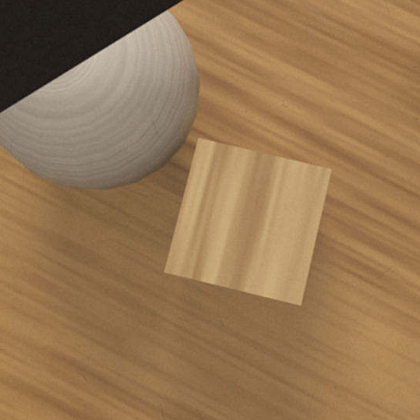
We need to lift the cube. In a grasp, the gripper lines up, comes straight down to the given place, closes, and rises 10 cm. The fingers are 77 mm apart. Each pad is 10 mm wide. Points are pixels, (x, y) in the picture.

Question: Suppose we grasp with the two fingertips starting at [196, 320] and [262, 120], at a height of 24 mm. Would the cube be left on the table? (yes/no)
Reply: no
